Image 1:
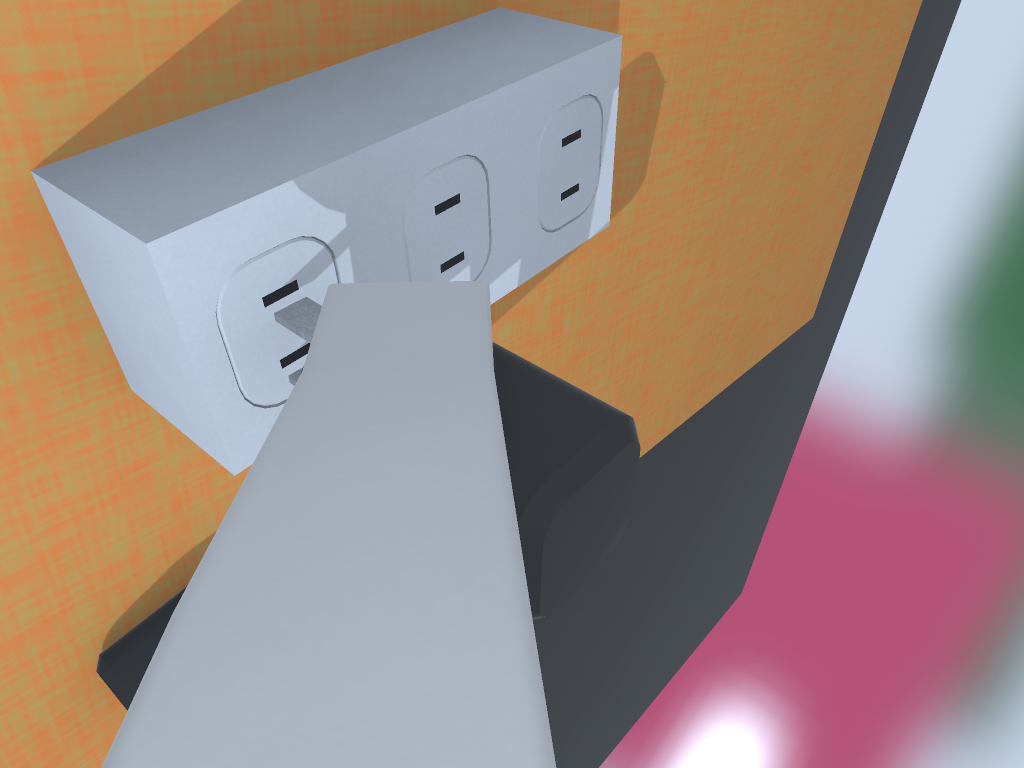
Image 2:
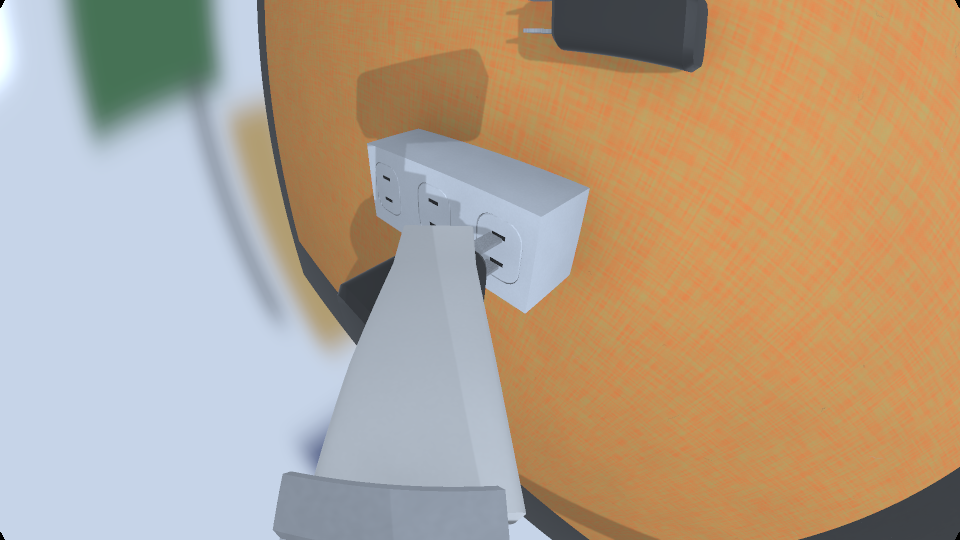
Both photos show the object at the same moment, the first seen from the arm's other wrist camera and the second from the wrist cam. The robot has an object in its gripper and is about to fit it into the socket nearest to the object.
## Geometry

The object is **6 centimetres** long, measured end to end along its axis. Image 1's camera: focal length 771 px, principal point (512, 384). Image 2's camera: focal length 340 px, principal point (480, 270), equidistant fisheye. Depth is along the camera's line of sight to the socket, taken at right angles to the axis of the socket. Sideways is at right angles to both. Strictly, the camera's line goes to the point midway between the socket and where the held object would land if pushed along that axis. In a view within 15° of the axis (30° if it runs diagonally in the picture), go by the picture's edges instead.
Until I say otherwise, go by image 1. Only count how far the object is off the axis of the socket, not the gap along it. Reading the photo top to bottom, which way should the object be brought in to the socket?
Toward the top

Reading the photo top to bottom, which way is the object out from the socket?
Toward the bottom

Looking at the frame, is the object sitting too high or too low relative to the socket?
Too low

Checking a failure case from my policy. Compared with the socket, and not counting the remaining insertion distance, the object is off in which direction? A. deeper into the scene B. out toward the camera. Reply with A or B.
A

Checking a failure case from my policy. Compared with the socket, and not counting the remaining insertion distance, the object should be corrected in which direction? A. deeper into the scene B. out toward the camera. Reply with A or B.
B

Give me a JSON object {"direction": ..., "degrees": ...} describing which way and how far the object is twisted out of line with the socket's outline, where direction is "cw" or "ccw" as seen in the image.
{"direction": "cw", "degrees": 2}

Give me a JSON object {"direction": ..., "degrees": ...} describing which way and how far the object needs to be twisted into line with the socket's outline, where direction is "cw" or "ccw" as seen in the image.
{"direction": "ccw", "degrees": 2}

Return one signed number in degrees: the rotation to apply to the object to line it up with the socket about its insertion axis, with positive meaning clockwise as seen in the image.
-2
